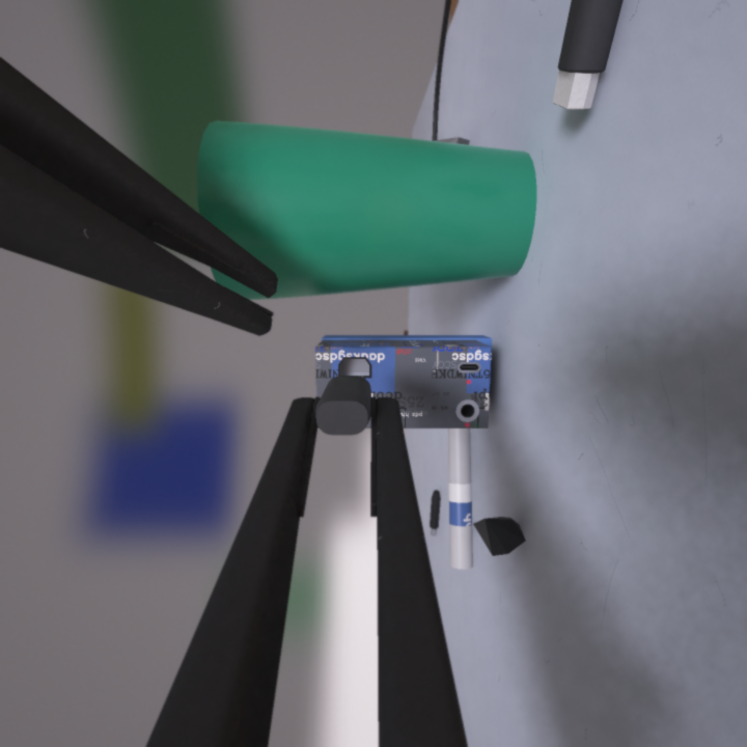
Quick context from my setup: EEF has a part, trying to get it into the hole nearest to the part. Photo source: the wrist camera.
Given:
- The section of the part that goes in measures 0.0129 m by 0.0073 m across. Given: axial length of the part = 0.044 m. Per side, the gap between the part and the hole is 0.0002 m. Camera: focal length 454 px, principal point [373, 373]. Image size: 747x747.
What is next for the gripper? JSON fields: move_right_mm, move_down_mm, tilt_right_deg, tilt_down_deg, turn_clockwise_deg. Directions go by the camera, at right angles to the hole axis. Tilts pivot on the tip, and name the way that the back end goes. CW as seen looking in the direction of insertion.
{"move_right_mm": 0.1, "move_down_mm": 0.1, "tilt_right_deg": 0, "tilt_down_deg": 0, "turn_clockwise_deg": 0}
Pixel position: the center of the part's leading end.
[350, 385]
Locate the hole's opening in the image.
[354, 367]
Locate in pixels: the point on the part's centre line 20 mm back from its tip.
[347, 398]
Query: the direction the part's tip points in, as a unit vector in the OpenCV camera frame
[0.00, -0.17, 0.99]
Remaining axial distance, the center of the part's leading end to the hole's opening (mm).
Hard to tell when looking along the axis: probably 36 to 58 mm. A look from the side would settle it.
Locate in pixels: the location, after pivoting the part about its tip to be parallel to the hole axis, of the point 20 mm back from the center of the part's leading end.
[346, 398]
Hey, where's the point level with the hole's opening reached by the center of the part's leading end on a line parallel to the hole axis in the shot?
[354, 367]
